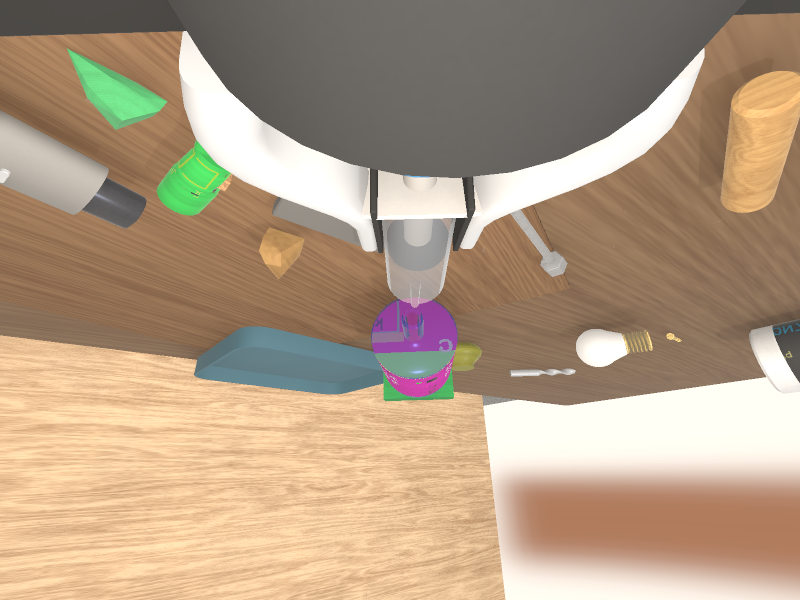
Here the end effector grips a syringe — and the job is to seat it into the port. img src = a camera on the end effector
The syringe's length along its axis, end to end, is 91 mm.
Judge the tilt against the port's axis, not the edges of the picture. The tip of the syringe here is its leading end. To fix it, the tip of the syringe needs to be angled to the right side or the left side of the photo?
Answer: It needs to be angled to the right side.

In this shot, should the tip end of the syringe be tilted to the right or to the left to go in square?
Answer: It should be tilted to the right.

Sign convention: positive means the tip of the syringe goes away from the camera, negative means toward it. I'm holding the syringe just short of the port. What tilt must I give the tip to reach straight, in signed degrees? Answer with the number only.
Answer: 3

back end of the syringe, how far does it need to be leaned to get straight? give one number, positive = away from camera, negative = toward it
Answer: -3°

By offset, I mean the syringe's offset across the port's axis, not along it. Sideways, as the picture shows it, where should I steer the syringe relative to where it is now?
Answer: Further left

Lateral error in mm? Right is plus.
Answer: 2 mm
